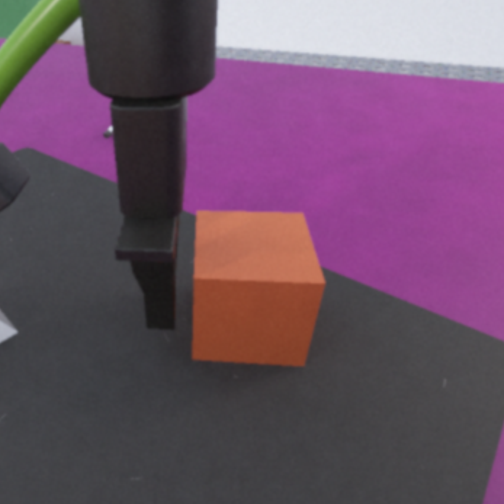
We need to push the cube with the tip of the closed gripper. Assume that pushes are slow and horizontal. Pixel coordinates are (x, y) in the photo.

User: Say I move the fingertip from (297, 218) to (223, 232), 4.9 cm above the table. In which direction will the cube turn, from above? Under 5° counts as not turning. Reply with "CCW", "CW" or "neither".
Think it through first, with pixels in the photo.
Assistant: In the photo, it goes mostly left.
The center of mass is at (248, 285). Projected to the push's height, it's at (251, 260).
The push's line passes above the center of mass.
Pushing left, above the center of mass, turns it counterclockwise.
Answer: CCW
